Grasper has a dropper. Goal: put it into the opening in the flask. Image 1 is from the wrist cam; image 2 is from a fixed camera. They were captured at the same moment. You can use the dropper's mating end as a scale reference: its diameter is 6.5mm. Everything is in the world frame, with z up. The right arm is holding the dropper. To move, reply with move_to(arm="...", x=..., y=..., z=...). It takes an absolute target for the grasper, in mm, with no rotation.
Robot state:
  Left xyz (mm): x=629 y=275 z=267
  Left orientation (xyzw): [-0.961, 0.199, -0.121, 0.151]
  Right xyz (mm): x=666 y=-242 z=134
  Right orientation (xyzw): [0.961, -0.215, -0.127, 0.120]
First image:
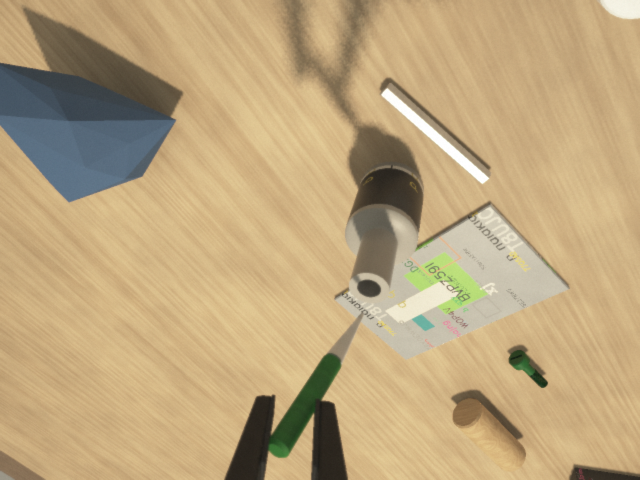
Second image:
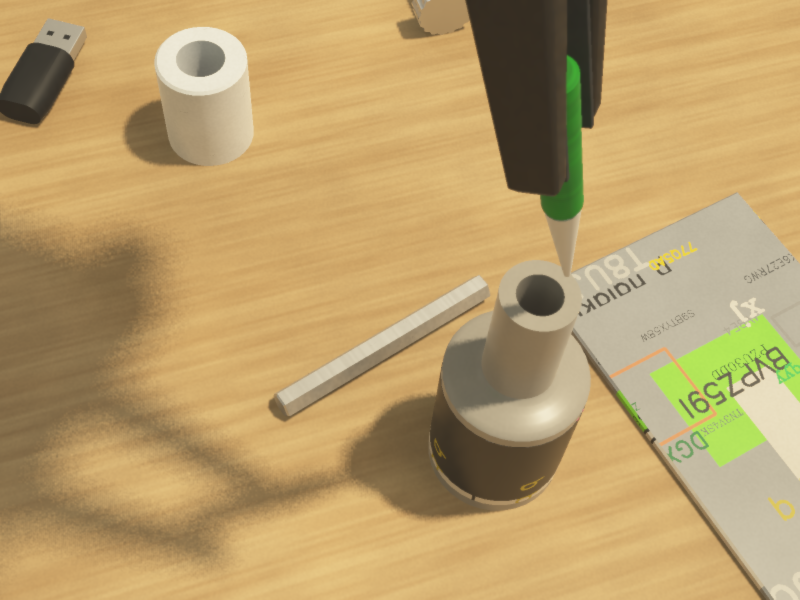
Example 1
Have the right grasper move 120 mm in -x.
move_to(arm="right", x=546, y=-242, z=134)
